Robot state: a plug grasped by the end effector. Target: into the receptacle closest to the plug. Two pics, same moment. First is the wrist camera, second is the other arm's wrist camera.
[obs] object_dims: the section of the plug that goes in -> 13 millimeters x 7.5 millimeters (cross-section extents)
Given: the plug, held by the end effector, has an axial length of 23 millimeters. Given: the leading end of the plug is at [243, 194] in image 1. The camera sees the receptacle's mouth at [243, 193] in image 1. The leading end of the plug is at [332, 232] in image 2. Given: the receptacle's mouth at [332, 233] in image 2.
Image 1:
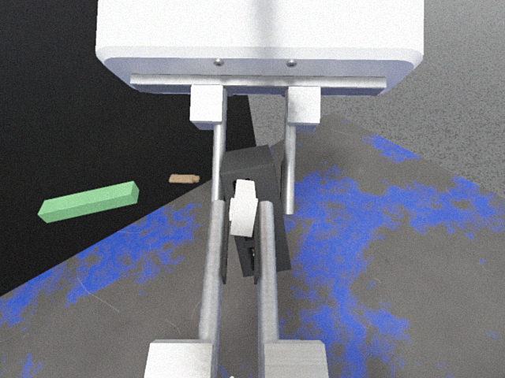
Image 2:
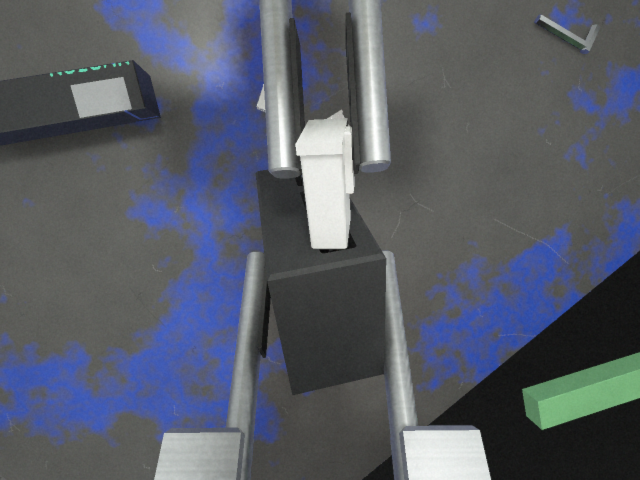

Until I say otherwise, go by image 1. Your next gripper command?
Roll the plug 18.6° anticlockwise, as seen from its rear end. Then slide it straight in.

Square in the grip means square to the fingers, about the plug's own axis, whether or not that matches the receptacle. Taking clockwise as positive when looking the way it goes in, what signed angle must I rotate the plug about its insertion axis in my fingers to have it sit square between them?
-6.3°

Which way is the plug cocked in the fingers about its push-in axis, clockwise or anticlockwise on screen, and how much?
clockwise, 6.3°

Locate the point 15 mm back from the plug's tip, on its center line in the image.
[243, 208]

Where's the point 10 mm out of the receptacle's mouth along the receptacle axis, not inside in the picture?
[243, 203]

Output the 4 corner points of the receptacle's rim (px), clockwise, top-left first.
[231, 181], [249, 178], [255, 205], [238, 208]

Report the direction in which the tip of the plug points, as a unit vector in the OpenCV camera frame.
[-0.03, -0.35, 0.94]

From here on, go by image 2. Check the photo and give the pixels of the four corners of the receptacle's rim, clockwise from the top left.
[309, 222], [341, 216], [357, 247], [320, 254]

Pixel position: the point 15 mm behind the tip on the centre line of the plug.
[326, 168]

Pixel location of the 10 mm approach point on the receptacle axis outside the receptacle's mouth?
[328, 193]

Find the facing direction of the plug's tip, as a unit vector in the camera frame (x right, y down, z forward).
[0.08, 0.83, 0.55]

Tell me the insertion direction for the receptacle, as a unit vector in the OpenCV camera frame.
[0.08, 0.83, 0.55]

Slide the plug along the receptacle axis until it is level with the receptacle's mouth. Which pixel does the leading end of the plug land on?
[332, 233]

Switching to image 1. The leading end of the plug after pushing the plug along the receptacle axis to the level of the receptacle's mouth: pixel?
[243, 193]

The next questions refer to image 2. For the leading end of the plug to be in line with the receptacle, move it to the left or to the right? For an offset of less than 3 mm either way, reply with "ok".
ok
